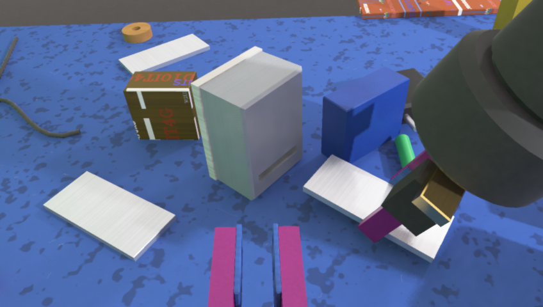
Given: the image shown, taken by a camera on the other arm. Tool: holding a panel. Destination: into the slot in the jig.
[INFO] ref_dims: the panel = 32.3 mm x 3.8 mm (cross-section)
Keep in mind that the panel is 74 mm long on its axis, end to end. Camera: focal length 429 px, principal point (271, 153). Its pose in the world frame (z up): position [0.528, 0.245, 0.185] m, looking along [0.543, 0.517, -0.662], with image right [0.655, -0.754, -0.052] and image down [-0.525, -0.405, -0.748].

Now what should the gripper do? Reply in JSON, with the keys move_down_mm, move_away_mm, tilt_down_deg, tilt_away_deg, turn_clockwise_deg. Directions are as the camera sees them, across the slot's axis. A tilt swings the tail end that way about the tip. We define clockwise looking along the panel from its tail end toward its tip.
{"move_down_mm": 6.0, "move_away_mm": -4.8, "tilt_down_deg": 0, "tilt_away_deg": -10, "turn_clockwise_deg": -3}

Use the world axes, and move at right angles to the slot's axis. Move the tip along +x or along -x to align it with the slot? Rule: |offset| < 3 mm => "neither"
-x

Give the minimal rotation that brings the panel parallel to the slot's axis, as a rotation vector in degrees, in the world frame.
[-8, 0, -6]

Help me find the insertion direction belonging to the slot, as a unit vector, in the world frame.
[0.00, 1.00, 0.00]
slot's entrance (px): (278, 162)
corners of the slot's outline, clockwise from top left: (258, 175), (297, 143), (297, 151), (259, 182)
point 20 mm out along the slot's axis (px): (306, 177)
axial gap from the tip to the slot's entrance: 22.3 mm
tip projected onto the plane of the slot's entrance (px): (287, 155)
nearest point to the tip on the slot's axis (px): (309, 179)
